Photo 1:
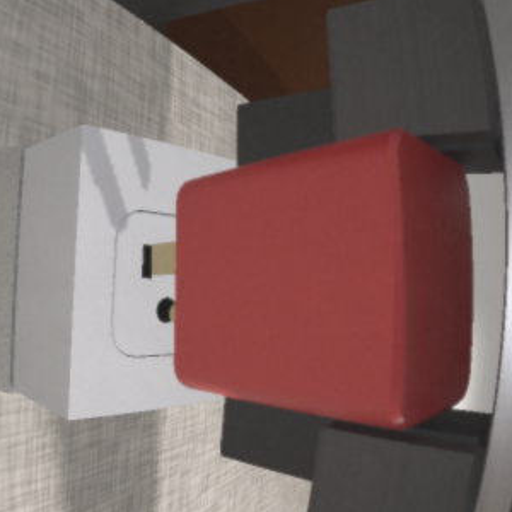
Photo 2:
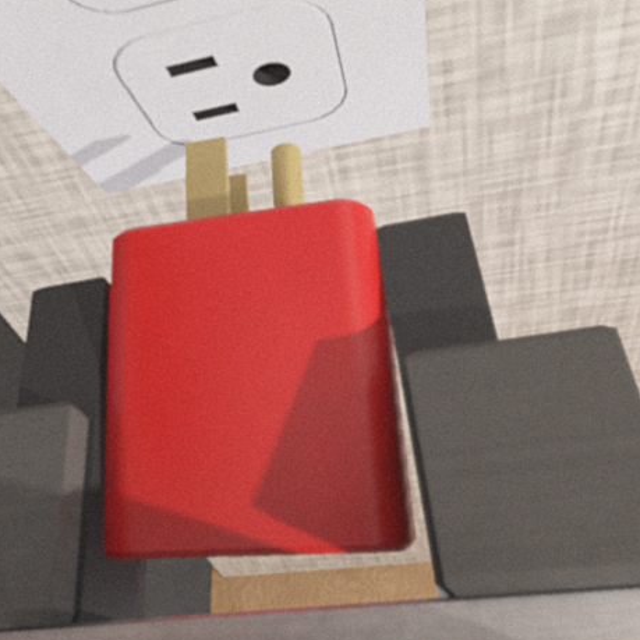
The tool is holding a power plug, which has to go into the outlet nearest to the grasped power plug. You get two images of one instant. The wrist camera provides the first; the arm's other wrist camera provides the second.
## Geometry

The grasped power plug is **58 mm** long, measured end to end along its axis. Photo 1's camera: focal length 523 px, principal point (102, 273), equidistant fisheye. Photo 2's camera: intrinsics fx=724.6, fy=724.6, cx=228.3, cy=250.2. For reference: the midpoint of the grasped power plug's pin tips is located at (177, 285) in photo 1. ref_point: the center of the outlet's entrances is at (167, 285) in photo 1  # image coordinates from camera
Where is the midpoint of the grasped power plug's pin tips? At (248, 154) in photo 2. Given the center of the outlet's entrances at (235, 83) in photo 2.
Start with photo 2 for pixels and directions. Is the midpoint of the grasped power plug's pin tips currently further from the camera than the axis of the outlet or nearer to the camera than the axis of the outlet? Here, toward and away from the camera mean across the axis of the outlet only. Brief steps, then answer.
Photo 2: tip at (248, 154), outlet at (235, 83)
Photo 1: tip at (177, 285), outlet at (167, 285)
Let g be the gap along the axis, d the offset away from photo 2's camera, and s the offset to the right in photo 2
s ≈ 1.0 mm
In photo 2 it looks 11.2 mm out along the axis: 0.8 g + 0.6 d = 11.2
In photo 1 it looks 2.1 mm out along the axis: 0.64 g - 0.76 d - 0.14 s = 2.1
Solving: g = 9.9 mm, d = 5.4 mm
Final answer: Further
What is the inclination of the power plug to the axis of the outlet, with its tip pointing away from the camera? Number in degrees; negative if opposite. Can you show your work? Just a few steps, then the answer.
If it were straight, the power plug would be seen about 59° from end-on
It's seen about 61° from end-on
Its tail end leans 61 - 59 = 2° further from the camera, so its tip points nearer to the camera
Final answer: -2
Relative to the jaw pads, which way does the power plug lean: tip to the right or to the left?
Right
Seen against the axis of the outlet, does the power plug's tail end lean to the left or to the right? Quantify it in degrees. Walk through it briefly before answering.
Tip at (248, 154)
50 mm back along its center line: (264, 484)
If it were straight, that would be at (282, 482)
The difference has a component of 17.6 px to the left
At about 7.56 px/mm, that's 17.6 / 7.56 = 2.3 mm
Its tail end leans asin(2.3 / 50) = 3° that way, so its tip points to the right
Final answer: Left, 3°
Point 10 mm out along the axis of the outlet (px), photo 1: (197, 287)
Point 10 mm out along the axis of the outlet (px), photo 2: (240, 137)
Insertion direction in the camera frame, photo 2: [-0.08, -0.91, 0.40]
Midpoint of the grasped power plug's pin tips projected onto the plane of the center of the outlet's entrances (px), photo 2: (243, 102)
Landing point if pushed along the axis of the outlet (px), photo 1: (149, 283)
